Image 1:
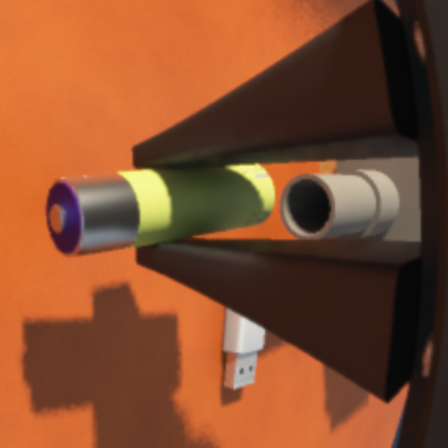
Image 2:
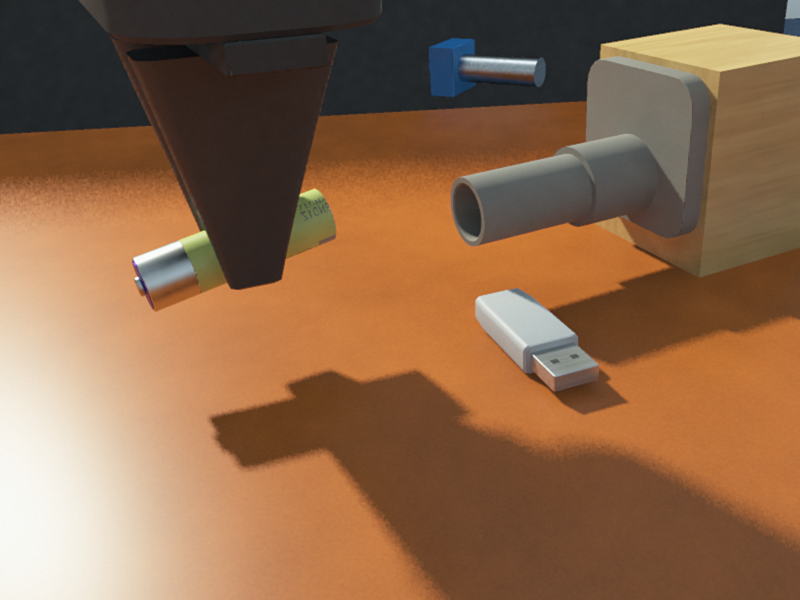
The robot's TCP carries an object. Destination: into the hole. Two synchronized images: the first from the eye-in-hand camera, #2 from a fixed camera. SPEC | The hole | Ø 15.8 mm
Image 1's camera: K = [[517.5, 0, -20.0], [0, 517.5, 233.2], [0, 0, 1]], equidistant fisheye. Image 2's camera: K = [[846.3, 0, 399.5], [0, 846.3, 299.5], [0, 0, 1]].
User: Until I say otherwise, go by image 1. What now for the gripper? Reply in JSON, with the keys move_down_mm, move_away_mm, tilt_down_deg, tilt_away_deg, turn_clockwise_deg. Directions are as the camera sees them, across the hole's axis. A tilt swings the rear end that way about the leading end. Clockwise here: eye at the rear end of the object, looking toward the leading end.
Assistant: {"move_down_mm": 4.2, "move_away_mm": 7.0, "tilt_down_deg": -3, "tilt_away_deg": -8, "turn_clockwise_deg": 0}
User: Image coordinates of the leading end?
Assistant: (252, 194)
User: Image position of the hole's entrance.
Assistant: (306, 207)
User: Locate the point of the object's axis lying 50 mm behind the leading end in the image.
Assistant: (61, 218)
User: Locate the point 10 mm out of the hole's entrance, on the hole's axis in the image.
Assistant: (290, 208)
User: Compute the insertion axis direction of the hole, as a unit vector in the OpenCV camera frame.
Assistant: [0.90, -0.07, 0.43]
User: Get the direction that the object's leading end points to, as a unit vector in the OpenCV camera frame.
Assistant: [0.94, -0.12, 0.30]
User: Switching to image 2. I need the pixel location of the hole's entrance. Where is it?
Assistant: (466, 212)
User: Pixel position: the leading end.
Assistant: (325, 214)
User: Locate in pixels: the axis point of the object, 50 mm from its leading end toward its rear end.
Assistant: (142, 285)
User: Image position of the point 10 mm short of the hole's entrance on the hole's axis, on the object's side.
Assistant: (434, 219)
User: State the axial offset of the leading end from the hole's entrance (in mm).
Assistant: 39.9 mm
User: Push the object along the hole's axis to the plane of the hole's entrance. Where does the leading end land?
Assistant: (458, 184)
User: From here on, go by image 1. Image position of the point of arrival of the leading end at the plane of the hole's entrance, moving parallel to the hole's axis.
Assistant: (325, 191)
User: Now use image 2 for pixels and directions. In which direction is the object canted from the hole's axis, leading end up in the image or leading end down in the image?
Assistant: up
